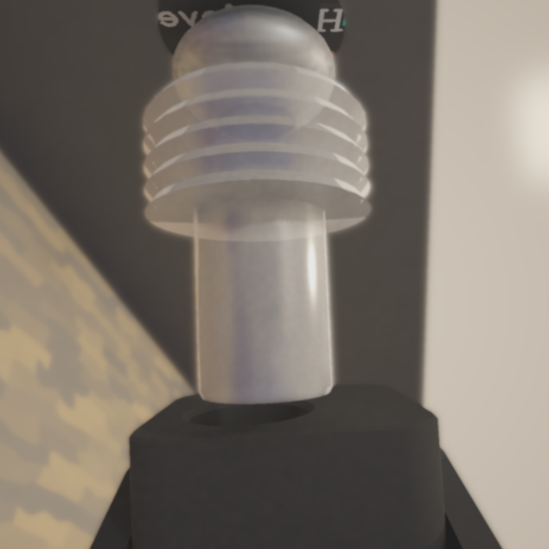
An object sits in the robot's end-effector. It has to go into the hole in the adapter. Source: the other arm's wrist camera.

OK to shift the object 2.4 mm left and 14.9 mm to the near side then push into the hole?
No. That move goes the wrong way. Move the object 2.4 mm left and 14.9 mm to the far side. Then guide it straight in.

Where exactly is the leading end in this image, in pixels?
x=266, y=393

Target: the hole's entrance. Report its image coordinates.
x=249, y=410

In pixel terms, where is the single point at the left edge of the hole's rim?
x=188, y=414

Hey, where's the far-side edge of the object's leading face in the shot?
x=264, y=385

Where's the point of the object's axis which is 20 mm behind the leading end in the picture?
x=260, y=228

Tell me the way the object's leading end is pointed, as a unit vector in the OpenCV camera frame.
[0.04, 1.00, -0.07]

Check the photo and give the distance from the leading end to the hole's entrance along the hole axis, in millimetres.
4.8

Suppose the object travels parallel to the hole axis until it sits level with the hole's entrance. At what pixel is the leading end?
x=268, y=433
